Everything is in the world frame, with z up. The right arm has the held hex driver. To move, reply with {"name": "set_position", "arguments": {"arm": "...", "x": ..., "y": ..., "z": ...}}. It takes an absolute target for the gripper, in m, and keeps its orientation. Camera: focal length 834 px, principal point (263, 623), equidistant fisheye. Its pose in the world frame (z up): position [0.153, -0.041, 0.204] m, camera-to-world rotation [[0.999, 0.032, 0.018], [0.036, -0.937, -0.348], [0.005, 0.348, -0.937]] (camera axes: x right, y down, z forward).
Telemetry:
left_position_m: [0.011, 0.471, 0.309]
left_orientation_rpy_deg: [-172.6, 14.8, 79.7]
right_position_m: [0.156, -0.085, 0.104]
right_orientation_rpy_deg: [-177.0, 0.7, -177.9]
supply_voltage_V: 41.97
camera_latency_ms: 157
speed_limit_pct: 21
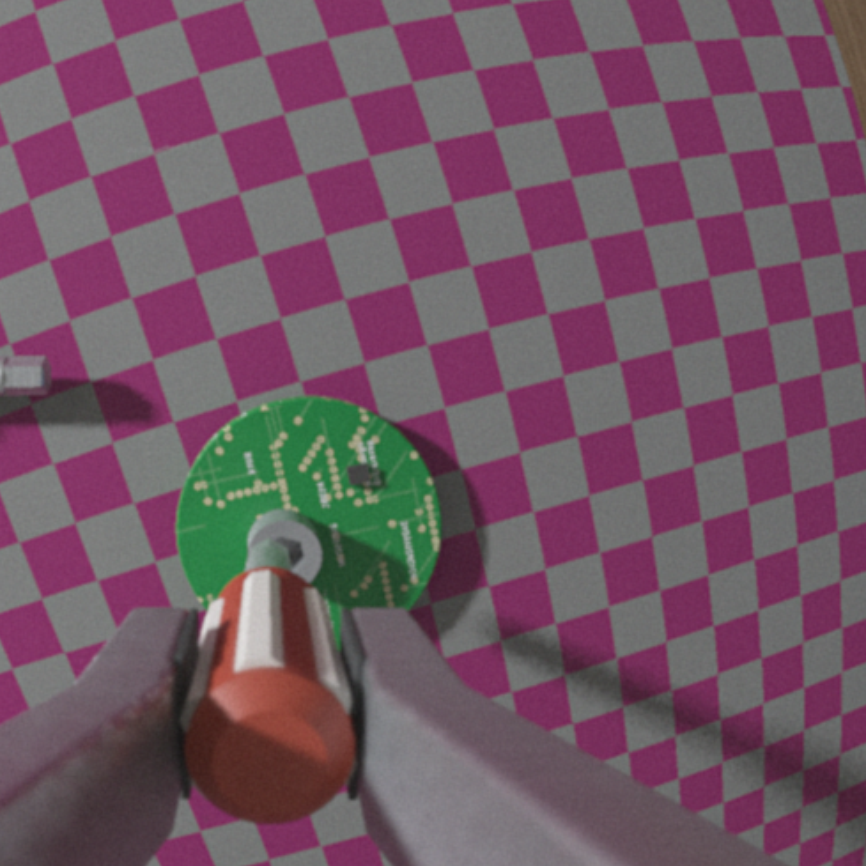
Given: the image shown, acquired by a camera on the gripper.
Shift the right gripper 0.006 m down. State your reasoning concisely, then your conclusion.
Now at [0.156, -0.085, 0.104]
Move by [0.000, 0.000, -0.006]
x: 0.156 + 0.000 = 0.156
y: -0.085 + 0.000 = -0.085
z: 0.104 - 0.006 = 0.098
Answer: {"name": "set_position", "arguments": {"arm": "right", "x": 0.156, "y": -0.085, "z": 0.098}}
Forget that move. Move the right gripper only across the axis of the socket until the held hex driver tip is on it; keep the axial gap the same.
{"name": "set_position", "arguments": {"arm": "right", "x": 0.160, "y": -0.088, "z": 0.104}}
